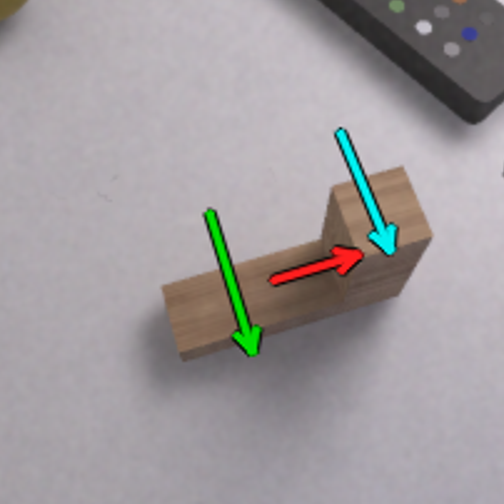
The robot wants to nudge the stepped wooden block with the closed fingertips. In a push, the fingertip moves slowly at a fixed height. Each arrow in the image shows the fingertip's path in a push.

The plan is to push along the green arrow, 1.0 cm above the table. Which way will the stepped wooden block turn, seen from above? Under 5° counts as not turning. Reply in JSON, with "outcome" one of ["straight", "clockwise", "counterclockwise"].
{"outcome": "counterclockwise"}
